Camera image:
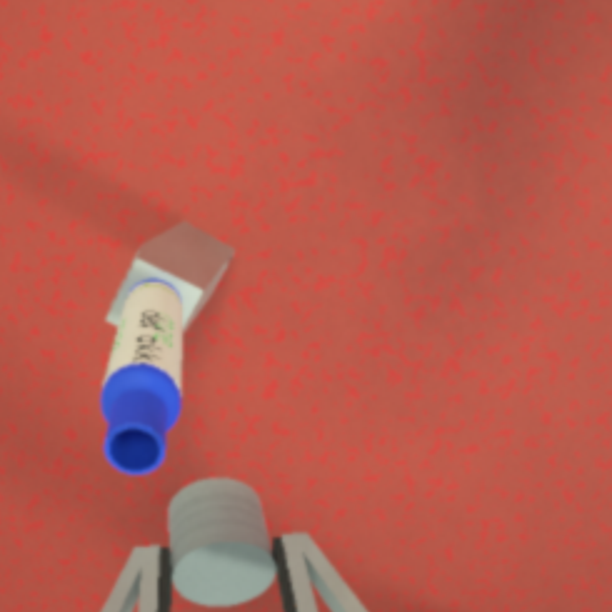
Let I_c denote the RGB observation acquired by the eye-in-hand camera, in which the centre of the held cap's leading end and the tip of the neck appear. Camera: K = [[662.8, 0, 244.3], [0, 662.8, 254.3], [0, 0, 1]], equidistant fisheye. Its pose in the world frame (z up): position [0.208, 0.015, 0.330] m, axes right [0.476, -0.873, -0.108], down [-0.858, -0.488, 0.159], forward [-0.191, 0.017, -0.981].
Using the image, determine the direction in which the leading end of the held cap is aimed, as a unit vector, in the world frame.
[0.09, 0.32, -0.94]
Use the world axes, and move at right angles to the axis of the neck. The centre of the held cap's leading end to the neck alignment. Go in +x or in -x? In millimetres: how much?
-x, 9.0 mm
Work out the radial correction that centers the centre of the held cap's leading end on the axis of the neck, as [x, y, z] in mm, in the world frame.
[-9.0, 14.3, 3.2]
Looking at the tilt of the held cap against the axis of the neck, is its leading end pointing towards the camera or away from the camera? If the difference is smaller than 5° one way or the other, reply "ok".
Towards
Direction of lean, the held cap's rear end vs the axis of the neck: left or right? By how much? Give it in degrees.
Right, 4°
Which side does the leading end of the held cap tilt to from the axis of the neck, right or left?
Left
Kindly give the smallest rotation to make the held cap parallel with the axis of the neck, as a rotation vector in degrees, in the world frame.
[-6, 5, 1]
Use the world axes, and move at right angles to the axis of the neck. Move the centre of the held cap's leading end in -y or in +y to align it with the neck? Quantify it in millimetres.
+y, 14.3 mm
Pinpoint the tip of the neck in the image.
(134,450)
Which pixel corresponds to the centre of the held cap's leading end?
(214,511)
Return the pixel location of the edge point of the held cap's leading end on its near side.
(217,477)
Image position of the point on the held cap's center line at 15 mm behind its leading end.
(223,568)
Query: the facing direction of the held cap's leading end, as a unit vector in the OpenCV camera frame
[-0.14, -0.38, 0.91]
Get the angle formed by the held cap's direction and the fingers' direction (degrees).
8°
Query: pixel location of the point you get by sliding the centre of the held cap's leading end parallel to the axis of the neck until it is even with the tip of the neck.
(210,445)
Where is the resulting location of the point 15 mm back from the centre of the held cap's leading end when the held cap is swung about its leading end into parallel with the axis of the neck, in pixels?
(218,561)
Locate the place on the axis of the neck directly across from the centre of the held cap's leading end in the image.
(126,516)
